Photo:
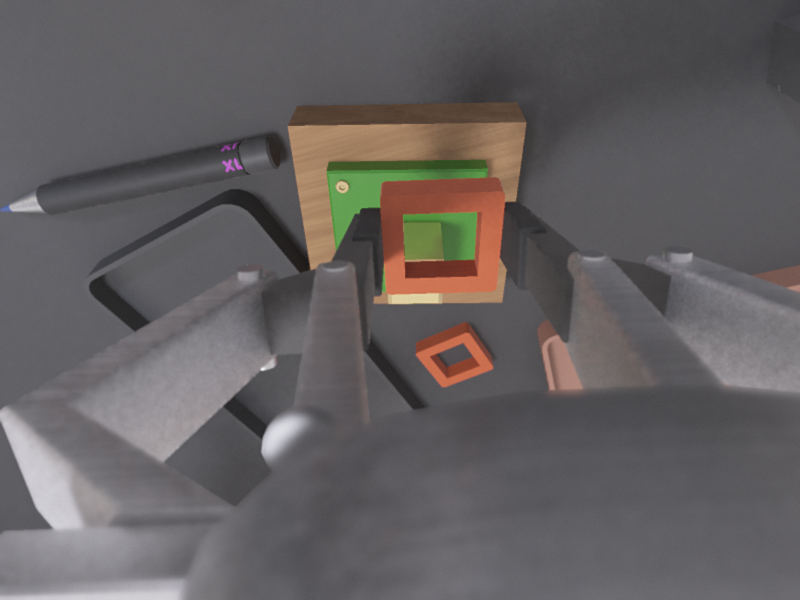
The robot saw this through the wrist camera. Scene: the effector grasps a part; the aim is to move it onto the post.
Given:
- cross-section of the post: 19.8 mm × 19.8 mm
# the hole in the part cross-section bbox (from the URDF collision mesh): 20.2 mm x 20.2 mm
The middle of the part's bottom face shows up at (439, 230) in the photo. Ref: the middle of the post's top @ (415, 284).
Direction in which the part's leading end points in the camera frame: [0.00, -0.62, 0.78]
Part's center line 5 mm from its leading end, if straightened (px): (440, 240)
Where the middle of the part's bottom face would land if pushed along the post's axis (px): (436, 194)
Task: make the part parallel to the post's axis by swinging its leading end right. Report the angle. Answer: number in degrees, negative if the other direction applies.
1
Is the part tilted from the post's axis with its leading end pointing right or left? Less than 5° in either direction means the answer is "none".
none
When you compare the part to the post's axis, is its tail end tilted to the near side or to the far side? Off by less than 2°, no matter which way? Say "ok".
ok
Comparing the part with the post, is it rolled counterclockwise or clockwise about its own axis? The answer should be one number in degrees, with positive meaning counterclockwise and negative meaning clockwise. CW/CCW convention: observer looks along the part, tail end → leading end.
1
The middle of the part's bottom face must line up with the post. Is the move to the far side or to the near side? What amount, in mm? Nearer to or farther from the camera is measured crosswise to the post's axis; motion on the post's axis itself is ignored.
Far side, 35 mm
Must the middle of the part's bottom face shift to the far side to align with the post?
Yes
